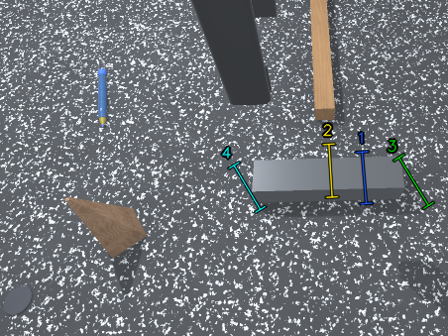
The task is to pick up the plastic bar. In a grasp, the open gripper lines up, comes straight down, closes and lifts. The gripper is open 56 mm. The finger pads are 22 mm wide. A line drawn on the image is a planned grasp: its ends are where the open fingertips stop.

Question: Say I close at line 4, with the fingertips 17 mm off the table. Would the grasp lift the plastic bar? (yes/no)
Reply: no
